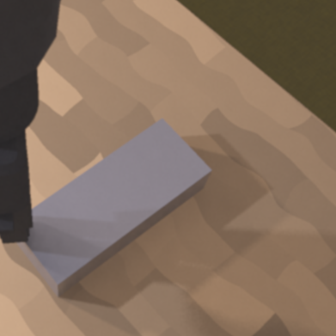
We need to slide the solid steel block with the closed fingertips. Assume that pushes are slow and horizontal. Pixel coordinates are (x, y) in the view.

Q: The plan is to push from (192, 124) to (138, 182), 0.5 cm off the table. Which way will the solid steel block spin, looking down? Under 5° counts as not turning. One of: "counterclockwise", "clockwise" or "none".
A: none
